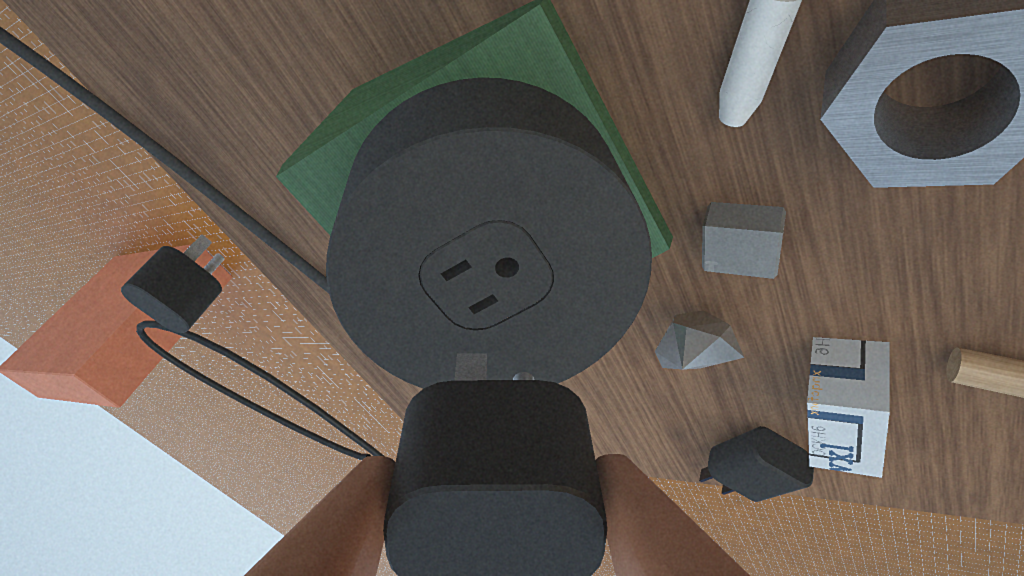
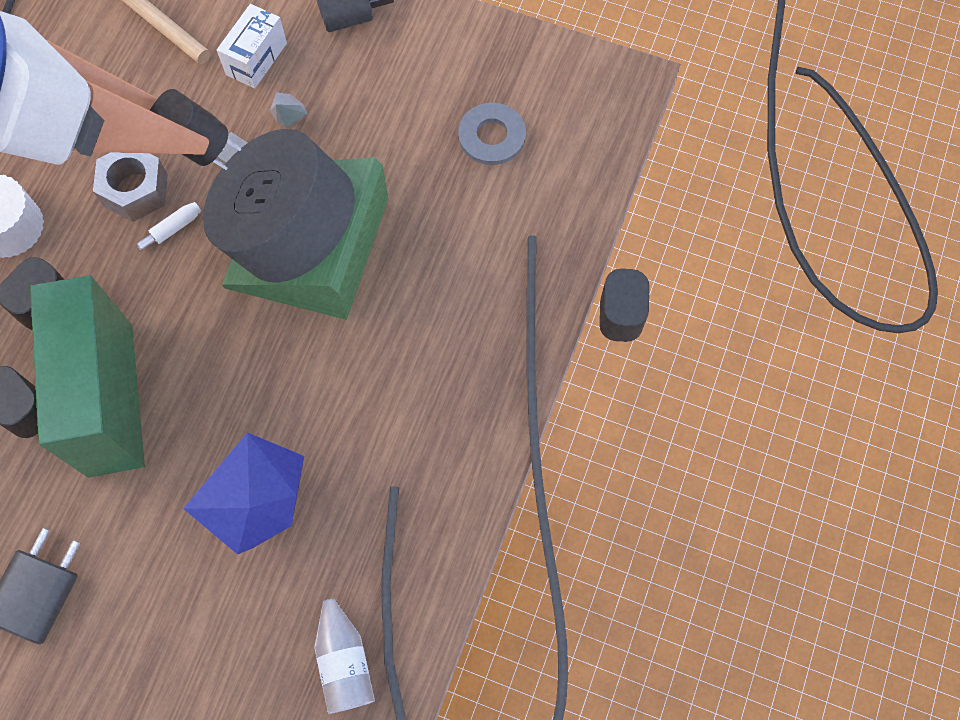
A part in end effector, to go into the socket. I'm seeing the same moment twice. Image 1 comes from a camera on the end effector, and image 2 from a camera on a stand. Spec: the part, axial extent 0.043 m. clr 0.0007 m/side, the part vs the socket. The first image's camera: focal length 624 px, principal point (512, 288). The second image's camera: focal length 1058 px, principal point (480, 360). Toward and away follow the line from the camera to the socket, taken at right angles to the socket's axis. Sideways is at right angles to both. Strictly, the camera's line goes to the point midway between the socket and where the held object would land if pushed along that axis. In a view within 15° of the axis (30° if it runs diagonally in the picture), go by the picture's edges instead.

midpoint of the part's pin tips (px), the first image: (496, 379)
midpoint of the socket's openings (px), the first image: (487, 278)
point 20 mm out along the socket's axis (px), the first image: (491, 328)
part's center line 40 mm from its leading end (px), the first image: (495, 531)
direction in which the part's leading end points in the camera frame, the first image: [-0.02, -0.48, 0.88]
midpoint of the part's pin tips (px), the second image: (227, 153)
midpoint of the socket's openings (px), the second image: (257, 191)
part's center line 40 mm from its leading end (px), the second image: (172, 118)
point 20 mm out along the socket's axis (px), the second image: (234, 172)
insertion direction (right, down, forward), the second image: [0.48, 0.42, 0.77]
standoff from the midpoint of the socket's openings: 31.0 mm
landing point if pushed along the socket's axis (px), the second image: (263, 184)
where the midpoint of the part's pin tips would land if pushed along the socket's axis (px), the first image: (489, 295)
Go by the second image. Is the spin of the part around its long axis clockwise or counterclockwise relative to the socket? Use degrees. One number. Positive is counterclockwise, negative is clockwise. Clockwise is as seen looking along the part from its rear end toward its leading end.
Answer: -31.7
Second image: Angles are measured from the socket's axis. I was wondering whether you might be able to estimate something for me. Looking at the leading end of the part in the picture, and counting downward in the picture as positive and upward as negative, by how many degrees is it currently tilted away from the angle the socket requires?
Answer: -6.6°
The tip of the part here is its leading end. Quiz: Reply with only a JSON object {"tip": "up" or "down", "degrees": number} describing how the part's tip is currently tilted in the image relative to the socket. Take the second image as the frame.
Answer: {"tip": "up", "degrees": 6.6}
